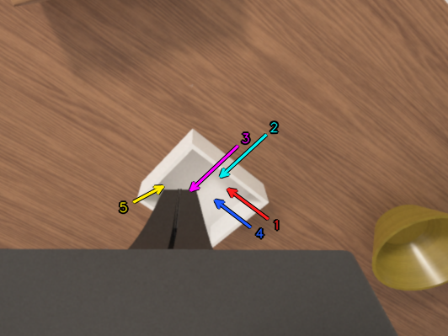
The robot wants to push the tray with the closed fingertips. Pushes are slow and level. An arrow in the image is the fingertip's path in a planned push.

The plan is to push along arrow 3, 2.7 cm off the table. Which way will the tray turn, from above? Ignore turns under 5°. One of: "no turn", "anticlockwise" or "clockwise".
anticlockwise
